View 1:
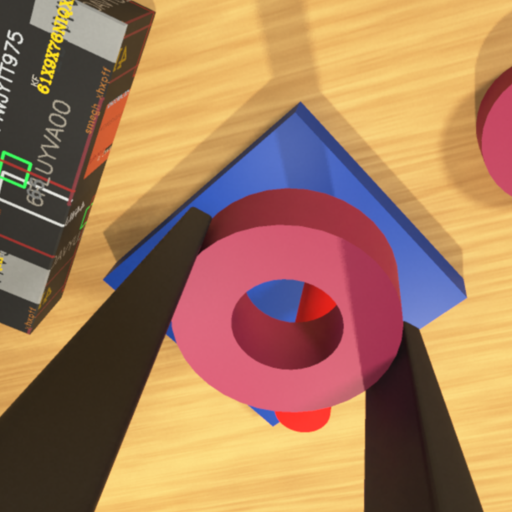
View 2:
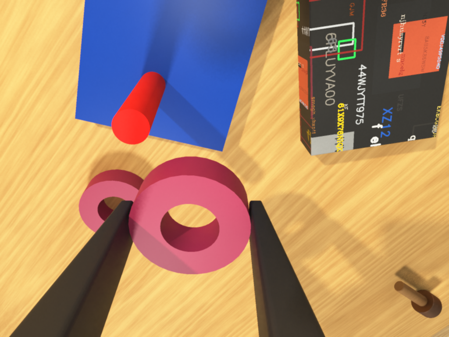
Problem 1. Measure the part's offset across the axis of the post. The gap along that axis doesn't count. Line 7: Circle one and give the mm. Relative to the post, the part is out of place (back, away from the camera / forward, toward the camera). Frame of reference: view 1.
Forward, toward the camera, 38.0 mm
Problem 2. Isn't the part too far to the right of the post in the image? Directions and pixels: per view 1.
No
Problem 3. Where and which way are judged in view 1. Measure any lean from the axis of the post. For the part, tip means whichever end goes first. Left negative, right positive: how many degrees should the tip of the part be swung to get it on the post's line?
3.6°
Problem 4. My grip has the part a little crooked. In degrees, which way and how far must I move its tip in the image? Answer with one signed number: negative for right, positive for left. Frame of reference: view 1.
-3.6°
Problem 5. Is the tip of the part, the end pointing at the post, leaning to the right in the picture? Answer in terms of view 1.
No
